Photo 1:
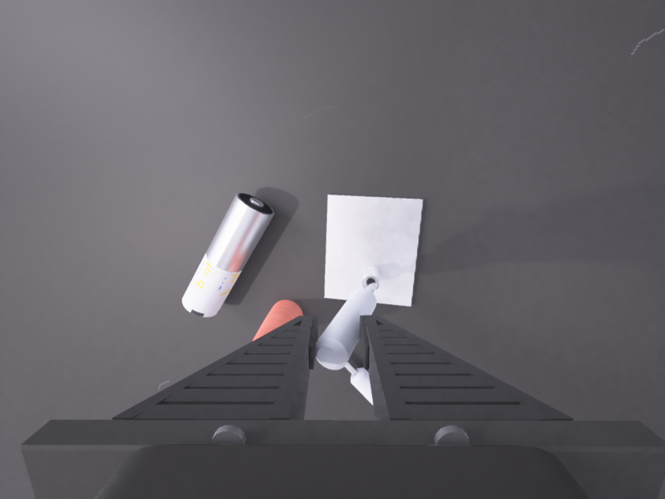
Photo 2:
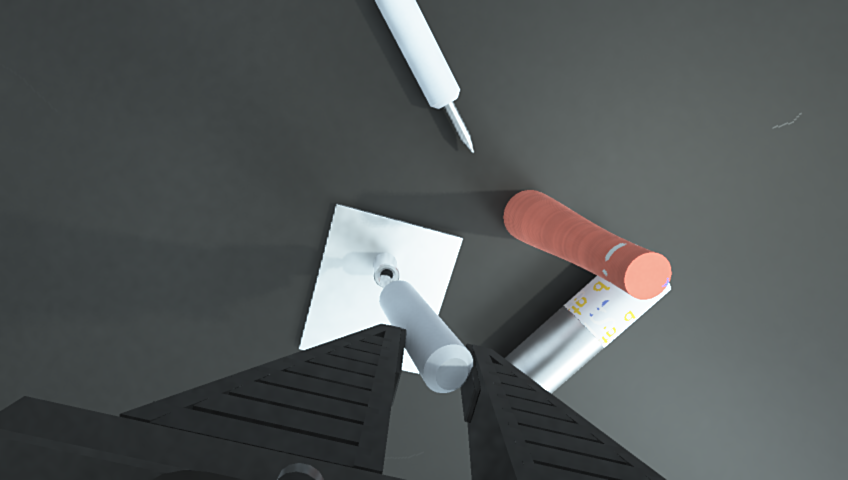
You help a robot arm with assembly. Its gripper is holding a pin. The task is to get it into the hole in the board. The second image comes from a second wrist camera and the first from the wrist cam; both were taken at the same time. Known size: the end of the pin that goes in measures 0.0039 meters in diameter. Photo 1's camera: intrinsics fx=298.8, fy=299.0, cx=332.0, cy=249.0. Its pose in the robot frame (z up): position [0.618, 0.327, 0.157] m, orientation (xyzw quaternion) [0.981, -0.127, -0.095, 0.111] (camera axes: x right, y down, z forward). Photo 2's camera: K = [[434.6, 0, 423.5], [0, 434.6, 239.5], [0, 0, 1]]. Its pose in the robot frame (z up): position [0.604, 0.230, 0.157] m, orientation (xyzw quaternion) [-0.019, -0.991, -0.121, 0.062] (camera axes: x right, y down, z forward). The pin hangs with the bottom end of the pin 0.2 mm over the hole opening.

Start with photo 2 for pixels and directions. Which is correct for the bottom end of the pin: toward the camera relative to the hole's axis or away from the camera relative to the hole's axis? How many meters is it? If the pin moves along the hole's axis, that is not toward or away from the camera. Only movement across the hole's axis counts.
Toward, 0.0005 m
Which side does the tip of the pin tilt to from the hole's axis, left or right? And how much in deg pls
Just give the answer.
Left, 11 degrees
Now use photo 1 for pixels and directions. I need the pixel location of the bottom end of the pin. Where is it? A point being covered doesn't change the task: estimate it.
[374, 283]
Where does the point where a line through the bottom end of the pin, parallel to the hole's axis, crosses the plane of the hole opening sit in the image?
[374, 283]
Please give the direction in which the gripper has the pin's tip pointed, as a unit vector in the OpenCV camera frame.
[0.35, -0.26, 0.90]
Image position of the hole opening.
[370, 283]
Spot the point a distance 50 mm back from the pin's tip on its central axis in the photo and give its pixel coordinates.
[341, 336]
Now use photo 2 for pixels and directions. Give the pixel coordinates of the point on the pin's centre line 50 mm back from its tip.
[431, 345]
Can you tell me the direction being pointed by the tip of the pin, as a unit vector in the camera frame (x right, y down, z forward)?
[-0.32, -0.25, 0.91]
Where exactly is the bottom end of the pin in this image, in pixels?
[381, 275]
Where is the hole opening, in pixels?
[386, 276]
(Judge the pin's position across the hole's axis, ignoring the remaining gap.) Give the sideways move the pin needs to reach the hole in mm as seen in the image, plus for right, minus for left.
+1.7 mm
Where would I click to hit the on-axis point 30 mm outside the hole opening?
[391, 311]
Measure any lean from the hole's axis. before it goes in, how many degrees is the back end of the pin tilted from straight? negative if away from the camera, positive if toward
-2°
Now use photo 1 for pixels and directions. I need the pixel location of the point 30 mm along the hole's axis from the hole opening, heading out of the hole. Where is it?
[368, 309]
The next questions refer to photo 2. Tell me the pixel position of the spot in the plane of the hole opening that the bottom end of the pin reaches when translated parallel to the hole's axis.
[381, 275]
